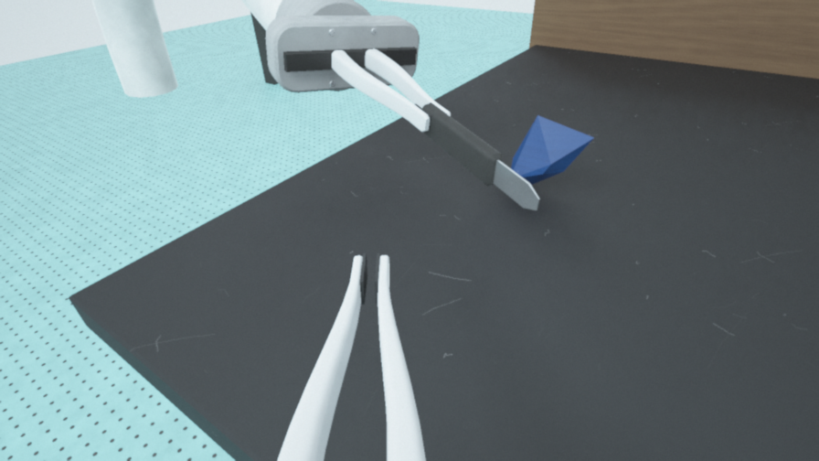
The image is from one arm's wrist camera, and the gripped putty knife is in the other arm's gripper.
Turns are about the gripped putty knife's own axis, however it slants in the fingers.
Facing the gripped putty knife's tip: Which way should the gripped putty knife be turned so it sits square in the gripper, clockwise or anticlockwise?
Clockwise
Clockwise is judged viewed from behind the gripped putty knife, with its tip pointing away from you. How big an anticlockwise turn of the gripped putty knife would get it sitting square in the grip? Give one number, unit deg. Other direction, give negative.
+5.8
